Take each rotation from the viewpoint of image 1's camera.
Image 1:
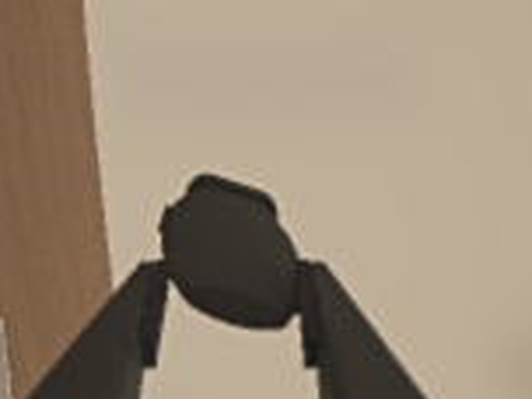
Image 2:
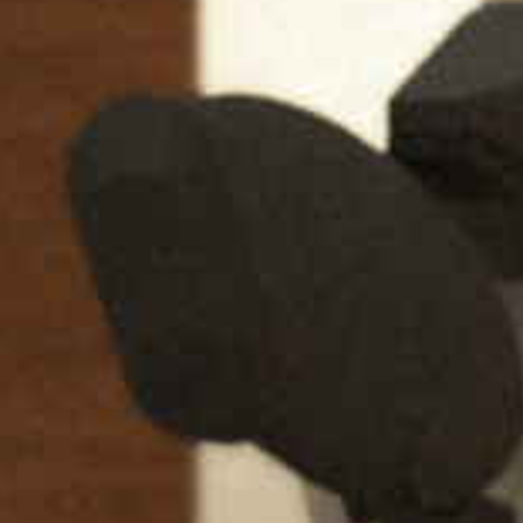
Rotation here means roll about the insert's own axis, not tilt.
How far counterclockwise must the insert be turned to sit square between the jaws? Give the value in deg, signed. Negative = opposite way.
19.6
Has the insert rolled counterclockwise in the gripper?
No
